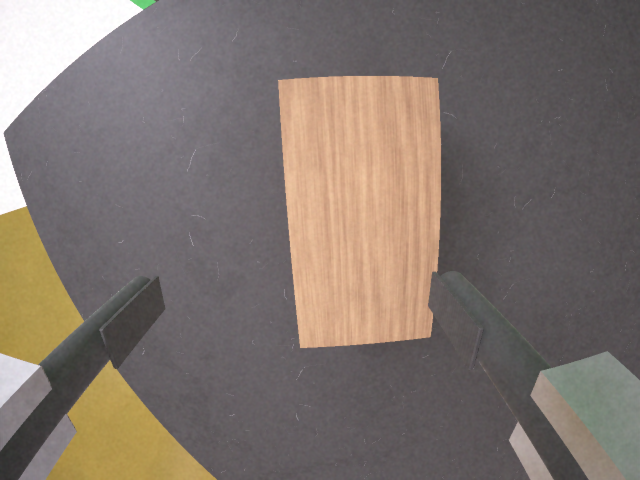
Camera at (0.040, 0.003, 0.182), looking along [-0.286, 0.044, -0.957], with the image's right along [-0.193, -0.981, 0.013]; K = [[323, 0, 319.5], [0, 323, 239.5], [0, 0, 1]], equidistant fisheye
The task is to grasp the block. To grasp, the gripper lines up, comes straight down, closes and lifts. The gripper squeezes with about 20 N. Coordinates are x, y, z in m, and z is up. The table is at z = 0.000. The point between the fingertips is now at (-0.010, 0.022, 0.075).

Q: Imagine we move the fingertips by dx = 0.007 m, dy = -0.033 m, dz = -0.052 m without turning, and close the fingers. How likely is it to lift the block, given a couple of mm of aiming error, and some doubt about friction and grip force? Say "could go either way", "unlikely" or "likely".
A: likely

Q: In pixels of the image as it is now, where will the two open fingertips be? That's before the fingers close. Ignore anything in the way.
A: (257, 225) and (454, 222)

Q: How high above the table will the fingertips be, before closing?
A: 0.023 m

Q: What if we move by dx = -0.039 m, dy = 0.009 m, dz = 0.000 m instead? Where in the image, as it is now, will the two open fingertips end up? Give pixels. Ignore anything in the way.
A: (177, 370) and (412, 370)

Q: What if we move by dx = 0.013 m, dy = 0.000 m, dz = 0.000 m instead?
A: (151, 262) and (427, 257)

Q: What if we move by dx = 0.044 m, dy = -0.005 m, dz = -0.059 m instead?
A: (194, 167) and (393, 161)
